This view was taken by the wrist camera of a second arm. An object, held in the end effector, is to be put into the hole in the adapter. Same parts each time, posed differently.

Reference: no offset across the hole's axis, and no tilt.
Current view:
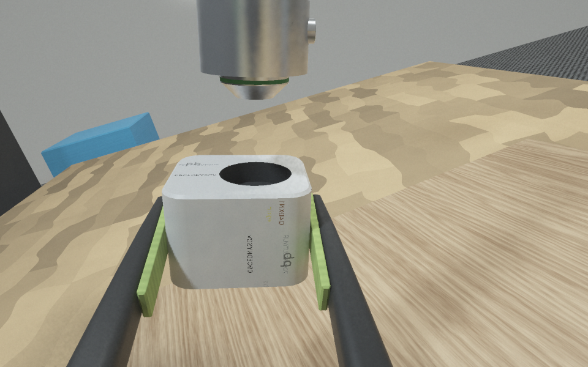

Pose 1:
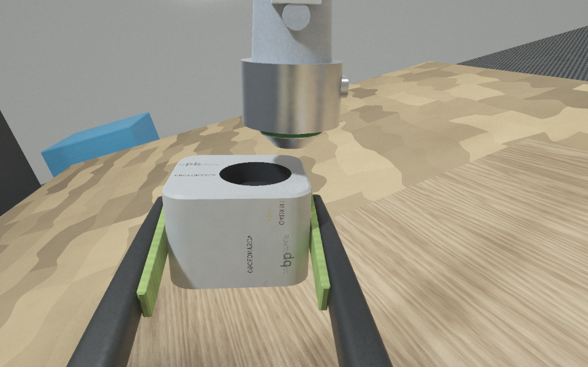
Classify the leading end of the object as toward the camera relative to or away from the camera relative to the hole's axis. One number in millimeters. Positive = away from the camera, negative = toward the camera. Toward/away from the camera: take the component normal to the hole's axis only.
+5
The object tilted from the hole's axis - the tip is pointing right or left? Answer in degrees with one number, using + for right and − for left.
0
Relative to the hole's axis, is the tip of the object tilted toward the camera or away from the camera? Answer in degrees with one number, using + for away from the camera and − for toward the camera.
0
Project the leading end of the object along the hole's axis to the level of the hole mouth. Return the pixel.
(290, 167)

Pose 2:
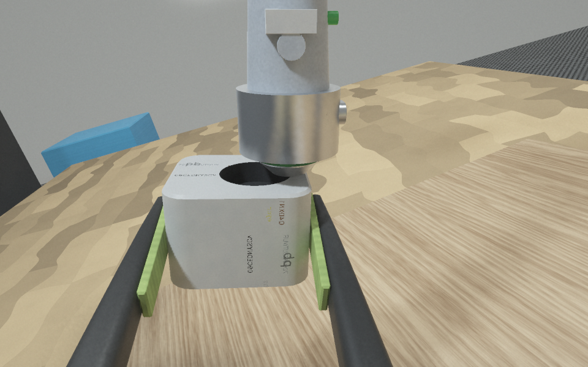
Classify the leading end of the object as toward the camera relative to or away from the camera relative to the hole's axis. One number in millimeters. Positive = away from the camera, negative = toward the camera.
0
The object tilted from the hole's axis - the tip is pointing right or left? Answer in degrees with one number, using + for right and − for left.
+2
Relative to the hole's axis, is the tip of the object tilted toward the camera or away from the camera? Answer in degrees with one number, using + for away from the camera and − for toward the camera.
0
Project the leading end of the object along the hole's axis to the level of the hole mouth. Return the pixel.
(289, 172)

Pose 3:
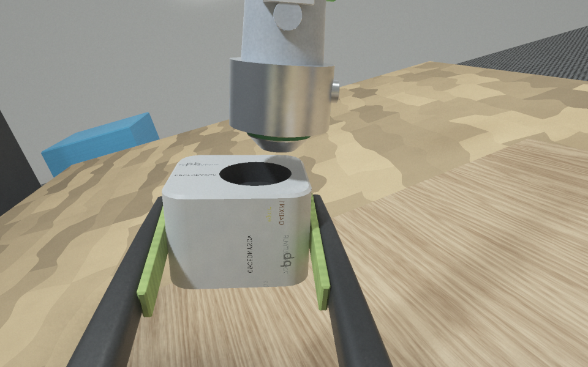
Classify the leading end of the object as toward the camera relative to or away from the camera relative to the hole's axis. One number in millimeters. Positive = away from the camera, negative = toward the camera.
+2
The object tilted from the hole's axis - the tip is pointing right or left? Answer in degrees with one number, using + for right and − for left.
-2
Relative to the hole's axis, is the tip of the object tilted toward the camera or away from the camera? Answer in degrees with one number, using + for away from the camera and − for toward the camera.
-1
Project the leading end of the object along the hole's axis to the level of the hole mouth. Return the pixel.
(277, 171)

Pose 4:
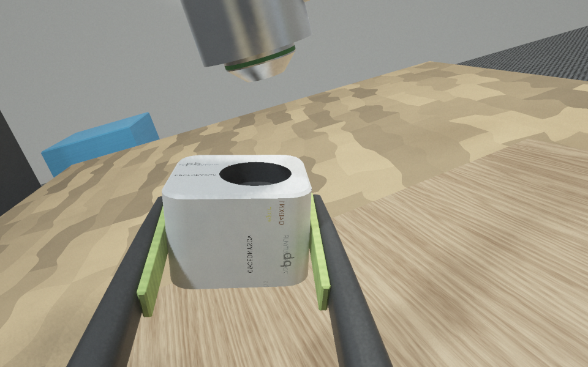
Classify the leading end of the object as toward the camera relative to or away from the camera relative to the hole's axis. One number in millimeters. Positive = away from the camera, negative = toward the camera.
-4
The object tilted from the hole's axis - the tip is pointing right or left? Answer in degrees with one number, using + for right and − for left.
+17
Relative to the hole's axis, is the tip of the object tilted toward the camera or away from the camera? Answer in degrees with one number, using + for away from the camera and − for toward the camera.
+1
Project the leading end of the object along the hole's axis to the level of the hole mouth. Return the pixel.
(265, 178)

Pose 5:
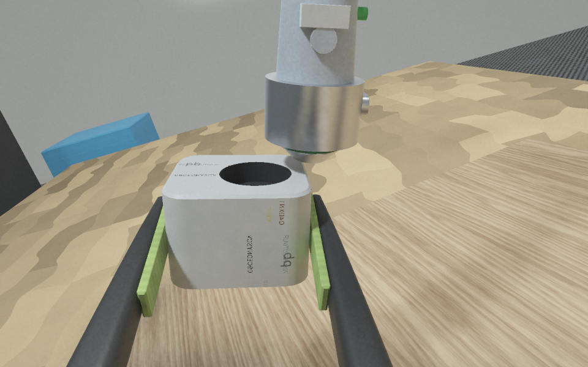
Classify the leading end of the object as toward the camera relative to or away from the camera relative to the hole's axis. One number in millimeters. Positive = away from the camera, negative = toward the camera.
+8
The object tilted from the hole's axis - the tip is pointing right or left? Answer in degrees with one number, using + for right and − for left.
-1
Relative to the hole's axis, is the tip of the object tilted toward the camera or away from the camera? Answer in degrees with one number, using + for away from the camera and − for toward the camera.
+2
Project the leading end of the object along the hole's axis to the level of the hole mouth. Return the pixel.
(309, 165)

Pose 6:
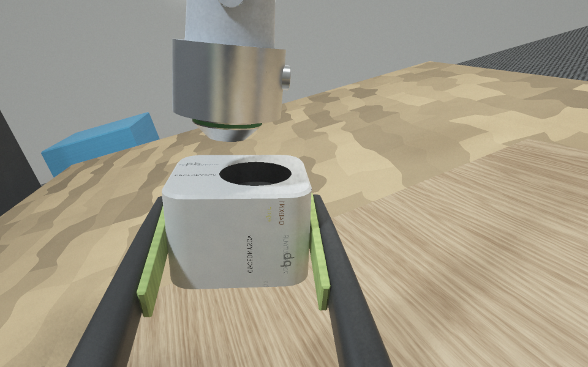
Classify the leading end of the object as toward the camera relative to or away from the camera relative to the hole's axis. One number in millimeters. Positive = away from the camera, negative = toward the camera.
-3
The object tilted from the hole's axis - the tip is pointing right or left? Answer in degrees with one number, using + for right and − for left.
-4
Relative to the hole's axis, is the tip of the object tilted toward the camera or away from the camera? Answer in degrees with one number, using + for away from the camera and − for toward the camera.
-2
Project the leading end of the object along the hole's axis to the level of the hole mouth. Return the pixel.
(228, 177)

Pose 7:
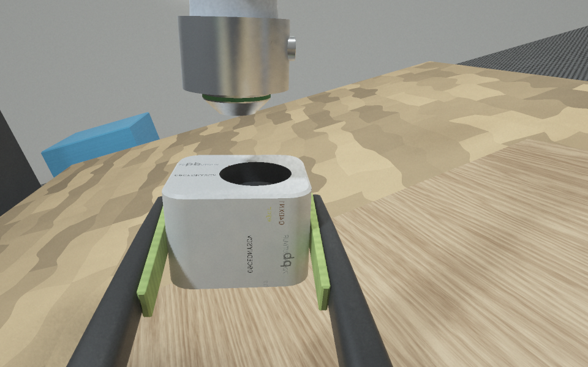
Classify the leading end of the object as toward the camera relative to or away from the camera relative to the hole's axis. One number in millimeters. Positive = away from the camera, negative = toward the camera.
+1
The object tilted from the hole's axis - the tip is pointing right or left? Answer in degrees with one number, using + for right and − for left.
0
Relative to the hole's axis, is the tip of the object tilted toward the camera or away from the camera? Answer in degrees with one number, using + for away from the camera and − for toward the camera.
0
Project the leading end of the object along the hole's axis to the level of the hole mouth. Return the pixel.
(239, 172)
